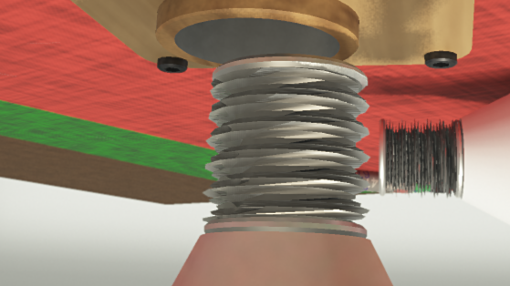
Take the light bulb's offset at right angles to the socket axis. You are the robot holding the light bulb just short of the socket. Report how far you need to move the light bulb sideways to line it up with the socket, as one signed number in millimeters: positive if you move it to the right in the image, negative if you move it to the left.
-5.5 mm

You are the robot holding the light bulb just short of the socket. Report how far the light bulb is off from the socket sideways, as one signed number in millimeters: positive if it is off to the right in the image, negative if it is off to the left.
+5.5 mm
